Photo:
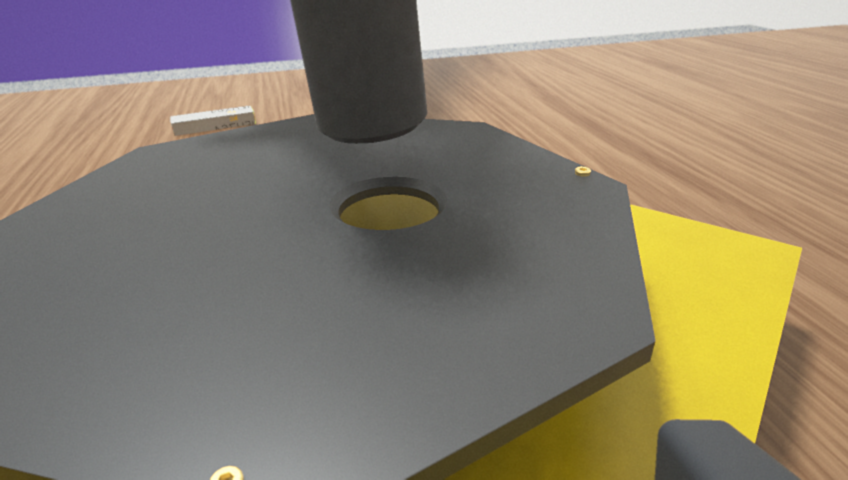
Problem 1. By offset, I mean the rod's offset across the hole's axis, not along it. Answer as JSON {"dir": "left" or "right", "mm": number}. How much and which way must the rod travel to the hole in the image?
{"dir": "right", "mm": 2}
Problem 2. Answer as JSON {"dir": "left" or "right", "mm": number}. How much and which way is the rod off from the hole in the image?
{"dir": "left", "mm": 2}
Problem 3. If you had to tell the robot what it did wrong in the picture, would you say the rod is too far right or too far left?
I'd say it's too far left.
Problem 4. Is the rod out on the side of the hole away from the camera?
No
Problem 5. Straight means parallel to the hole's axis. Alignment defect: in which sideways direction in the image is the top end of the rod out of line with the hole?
Left
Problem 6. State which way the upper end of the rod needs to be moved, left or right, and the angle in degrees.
Right, 4 degrees
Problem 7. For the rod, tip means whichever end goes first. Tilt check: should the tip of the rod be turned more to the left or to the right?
left
